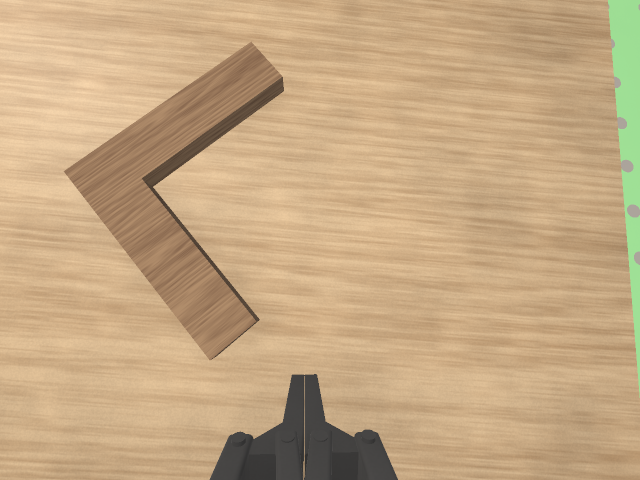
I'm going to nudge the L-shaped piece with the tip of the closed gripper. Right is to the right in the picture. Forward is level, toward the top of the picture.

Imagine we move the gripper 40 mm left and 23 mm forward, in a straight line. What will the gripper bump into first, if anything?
The L-shaped piece

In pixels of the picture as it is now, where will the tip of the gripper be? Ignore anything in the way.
(212, 337)
